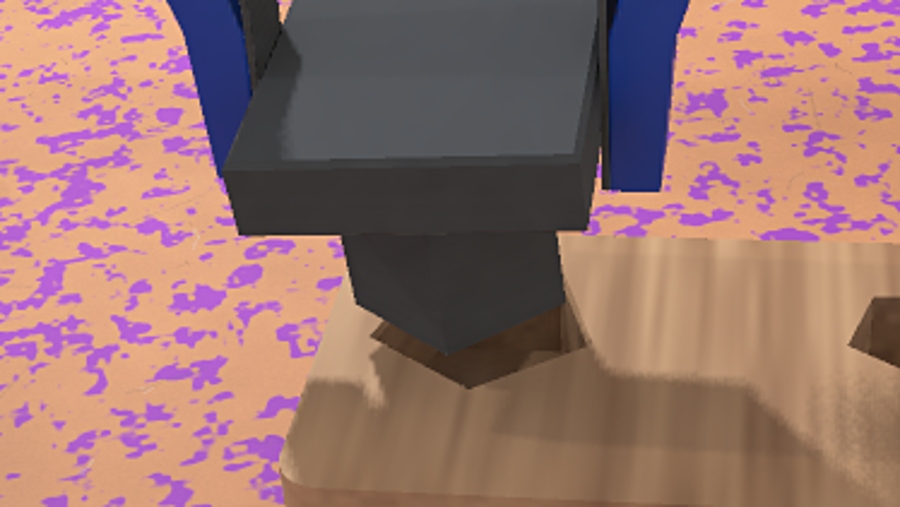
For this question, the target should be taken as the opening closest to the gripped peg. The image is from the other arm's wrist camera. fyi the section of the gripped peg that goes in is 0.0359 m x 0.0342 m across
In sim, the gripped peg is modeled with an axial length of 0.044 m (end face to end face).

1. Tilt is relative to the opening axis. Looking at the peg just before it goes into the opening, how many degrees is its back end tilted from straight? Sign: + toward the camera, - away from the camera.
+6°
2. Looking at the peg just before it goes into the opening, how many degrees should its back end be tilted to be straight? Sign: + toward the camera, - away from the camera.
-6°
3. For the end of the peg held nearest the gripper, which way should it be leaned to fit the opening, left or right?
right
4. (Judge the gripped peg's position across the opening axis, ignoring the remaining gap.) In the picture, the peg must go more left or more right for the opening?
More right
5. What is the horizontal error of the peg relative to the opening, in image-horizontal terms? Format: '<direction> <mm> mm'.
left 3.0 mm
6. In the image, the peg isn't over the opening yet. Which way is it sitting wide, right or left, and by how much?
Left, 3.0 mm
